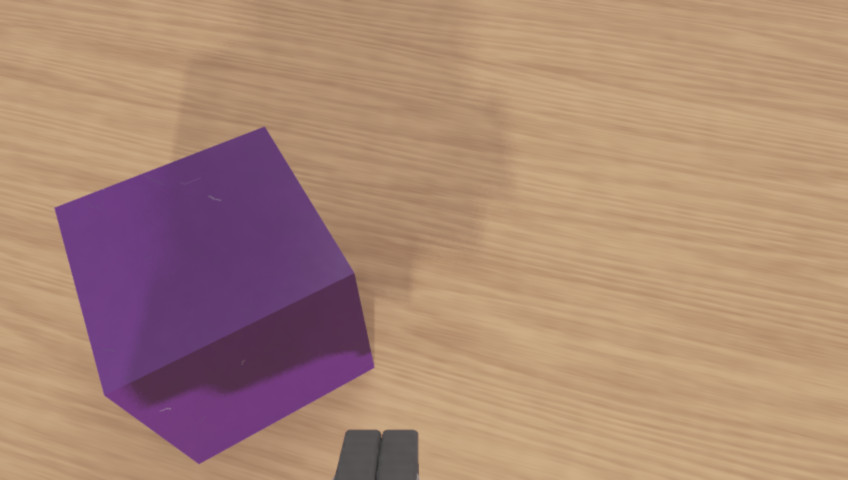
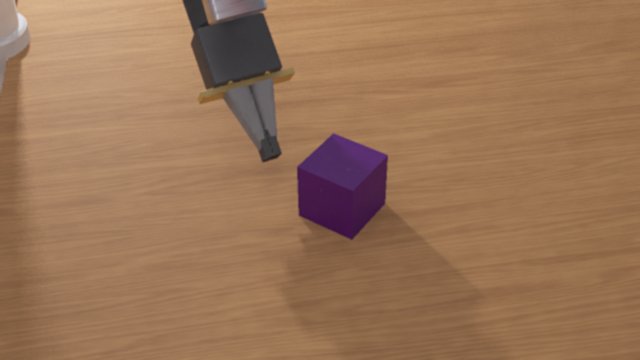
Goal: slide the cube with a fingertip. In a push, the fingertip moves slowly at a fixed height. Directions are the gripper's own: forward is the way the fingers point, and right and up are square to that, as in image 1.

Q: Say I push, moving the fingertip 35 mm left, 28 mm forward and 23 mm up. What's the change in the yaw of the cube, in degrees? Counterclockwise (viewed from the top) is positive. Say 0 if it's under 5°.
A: 0

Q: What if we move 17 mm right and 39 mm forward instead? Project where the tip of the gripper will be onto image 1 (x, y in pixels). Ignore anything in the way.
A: (454, 373)

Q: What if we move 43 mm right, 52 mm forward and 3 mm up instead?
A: (542, 342)
